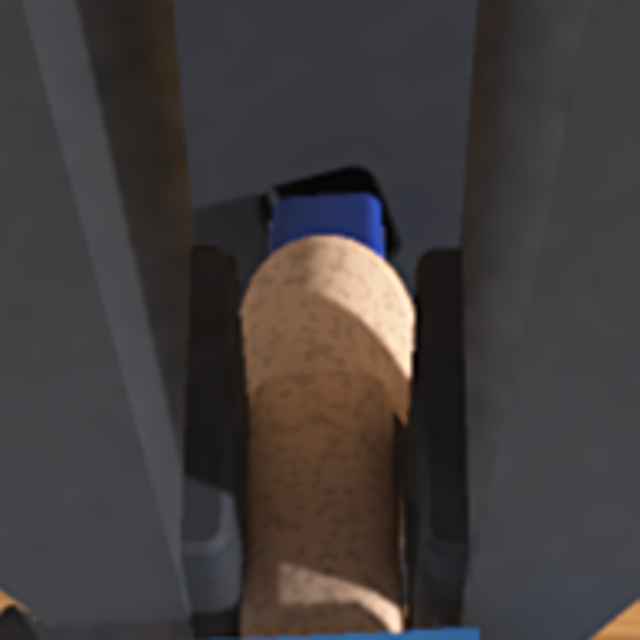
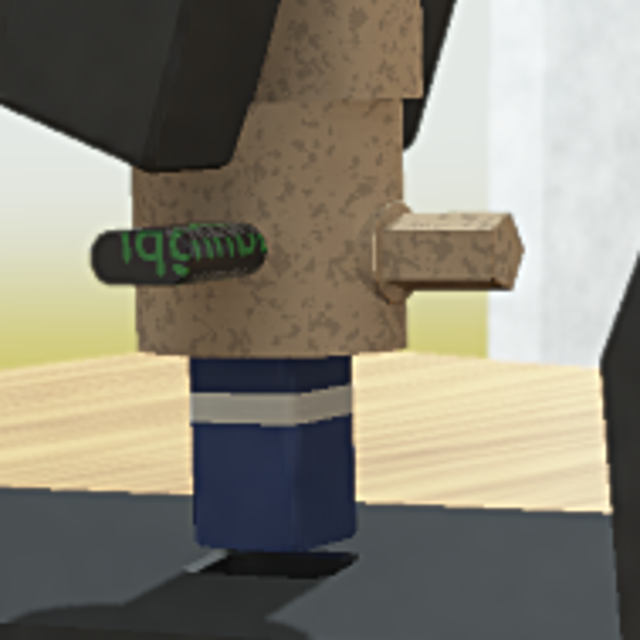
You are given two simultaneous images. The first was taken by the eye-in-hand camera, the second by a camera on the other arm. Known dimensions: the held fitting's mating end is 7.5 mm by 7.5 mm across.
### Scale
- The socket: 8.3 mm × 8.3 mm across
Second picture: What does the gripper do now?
Turn the held fitting 14° counterclockwise, as seen from its tail end. Then push it straight in.
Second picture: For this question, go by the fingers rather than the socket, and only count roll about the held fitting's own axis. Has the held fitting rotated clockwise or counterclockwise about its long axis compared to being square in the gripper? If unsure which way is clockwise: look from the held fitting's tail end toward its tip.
Counterclockwise
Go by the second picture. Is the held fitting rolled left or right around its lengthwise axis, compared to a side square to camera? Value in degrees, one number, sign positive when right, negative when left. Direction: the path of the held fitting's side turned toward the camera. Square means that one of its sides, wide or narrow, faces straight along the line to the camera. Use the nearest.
-32
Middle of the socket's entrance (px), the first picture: (328, 225)
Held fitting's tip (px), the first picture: (328, 237)
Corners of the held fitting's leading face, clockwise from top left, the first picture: (270, 196), (379, 190), (385, 277), (279, 283)
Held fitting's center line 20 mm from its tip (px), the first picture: (328, 426)
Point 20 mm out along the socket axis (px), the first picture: (326, 419)
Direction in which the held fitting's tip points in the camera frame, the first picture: [-0.01, -0.71, 0.70]
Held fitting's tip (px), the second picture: (276, 541)
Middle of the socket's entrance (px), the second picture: (274, 562)
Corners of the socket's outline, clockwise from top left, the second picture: (184, 571), (228, 547), (361, 553), (322, 578)
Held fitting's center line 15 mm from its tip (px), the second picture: (268, 284)
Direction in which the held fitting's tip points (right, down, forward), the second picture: [0.04, 0.99, 0.13]
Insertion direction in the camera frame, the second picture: [0.02, 0.99, 0.15]
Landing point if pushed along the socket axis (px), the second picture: (276, 562)
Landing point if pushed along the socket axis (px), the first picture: (328, 226)
